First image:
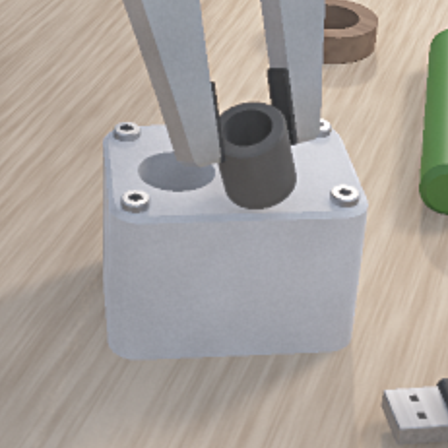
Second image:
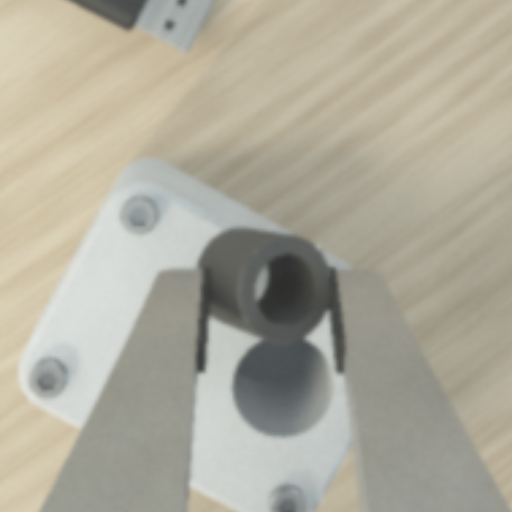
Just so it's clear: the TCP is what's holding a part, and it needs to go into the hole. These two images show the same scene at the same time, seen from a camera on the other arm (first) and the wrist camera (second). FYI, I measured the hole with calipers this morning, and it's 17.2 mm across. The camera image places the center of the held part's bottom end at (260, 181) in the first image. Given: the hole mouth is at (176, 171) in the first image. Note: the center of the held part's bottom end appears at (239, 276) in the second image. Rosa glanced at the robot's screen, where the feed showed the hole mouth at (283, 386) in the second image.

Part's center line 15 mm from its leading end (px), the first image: (248, 132)
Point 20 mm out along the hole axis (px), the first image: (179, 90)
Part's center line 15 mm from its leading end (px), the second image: (282, 288)
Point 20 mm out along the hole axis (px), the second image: (299, 435)
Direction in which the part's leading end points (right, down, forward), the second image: [-0.42, 0.09, 0.90]
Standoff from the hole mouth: 5.1 mm
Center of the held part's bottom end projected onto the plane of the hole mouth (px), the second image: (237, 268)
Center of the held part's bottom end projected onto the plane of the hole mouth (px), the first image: (258, 201)

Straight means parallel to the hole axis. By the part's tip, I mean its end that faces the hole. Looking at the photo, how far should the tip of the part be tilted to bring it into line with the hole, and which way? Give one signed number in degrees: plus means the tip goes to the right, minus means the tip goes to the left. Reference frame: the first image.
-13°

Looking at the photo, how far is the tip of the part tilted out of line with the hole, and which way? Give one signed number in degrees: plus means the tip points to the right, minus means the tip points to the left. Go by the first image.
13°

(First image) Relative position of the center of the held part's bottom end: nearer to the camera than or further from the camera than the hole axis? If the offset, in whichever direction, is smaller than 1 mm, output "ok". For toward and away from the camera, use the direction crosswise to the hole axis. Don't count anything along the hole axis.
Nearer

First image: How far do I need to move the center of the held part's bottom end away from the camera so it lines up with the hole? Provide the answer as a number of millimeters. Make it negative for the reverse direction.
10.7

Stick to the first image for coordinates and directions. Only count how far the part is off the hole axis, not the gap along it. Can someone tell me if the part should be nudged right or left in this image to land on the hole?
It should be nudged left.

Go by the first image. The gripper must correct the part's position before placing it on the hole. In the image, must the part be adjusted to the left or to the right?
To the left

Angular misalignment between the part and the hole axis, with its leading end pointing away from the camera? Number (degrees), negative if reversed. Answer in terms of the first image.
18

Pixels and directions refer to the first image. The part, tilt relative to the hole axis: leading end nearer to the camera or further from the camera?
Further
